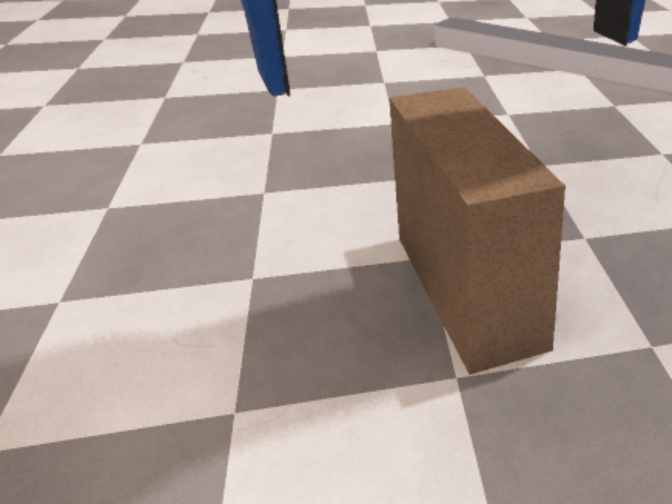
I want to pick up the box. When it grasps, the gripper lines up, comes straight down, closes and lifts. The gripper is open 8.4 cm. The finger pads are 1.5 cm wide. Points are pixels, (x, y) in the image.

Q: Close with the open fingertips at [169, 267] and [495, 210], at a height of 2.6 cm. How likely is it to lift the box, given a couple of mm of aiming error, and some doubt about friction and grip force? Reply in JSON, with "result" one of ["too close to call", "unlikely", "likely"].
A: {"result": "unlikely"}
